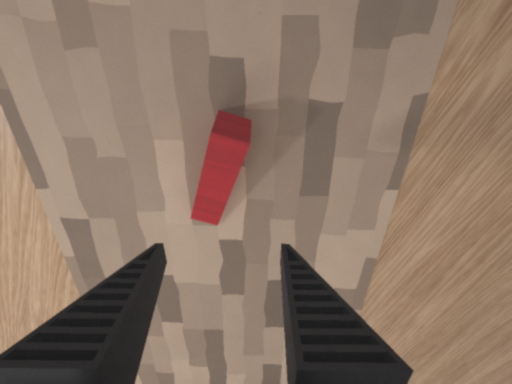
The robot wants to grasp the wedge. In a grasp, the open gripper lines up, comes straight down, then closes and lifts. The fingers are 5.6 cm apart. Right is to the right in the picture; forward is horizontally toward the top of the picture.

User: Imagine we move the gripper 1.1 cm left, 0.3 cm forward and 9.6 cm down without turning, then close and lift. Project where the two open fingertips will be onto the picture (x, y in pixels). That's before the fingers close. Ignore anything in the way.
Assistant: (182, 160) and (258, 160)

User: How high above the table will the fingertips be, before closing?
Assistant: 0.9 cm

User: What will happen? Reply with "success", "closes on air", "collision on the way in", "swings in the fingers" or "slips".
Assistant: success
